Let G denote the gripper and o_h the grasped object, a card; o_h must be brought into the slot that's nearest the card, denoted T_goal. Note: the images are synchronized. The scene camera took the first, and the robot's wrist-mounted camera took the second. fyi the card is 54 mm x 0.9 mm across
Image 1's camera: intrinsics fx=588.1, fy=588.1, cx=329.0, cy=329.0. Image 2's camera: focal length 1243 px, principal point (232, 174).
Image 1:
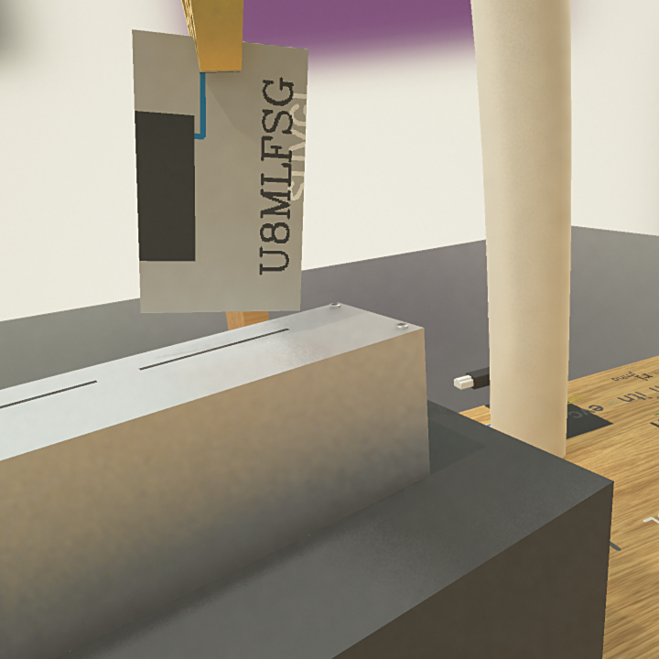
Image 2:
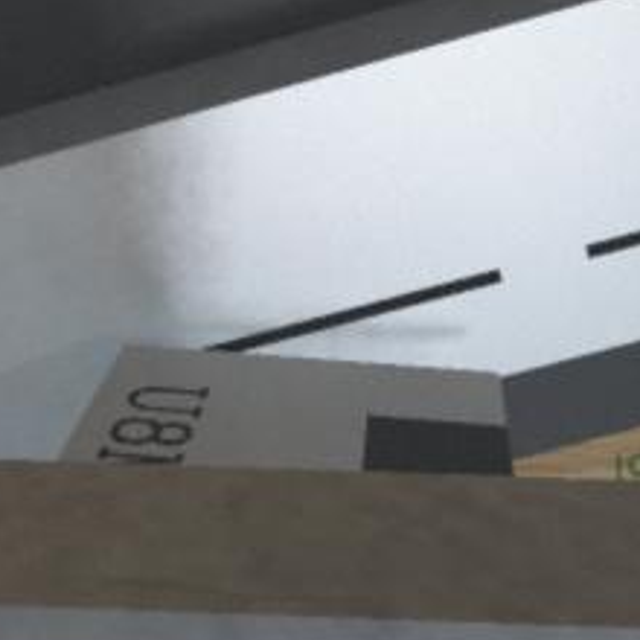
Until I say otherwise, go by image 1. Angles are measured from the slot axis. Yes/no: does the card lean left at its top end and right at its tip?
no
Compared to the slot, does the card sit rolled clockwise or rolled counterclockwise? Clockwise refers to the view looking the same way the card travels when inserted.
Clockwise
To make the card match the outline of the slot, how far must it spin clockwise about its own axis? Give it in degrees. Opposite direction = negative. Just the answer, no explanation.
-17
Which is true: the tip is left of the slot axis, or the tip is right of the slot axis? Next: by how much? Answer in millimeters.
3 mm right
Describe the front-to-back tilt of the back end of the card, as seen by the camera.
Leaning away from the camera
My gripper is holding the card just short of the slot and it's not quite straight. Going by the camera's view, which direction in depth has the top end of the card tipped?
Away from the camera
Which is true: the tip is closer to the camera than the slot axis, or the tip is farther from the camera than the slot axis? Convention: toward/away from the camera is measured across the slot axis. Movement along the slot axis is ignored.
Farther
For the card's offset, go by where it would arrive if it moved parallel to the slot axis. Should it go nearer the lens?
Yes
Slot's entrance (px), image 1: (219, 347)
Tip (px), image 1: (223, 311)
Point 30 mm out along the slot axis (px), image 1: (206, 262)
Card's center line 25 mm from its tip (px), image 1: (223, 238)
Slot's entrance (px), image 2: (325, 322)
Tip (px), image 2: (308, 360)
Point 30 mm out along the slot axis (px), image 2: (342, 400)
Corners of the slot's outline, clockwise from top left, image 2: (150, 361), (498, 268), (502, 282), (155, 375)
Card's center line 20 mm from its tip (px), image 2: (294, 421)
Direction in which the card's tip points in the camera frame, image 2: [0.14, -0.25, 0.96]
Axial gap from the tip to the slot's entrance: 12 mm
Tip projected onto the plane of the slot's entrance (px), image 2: (303, 331)
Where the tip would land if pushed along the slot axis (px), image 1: (228, 344)
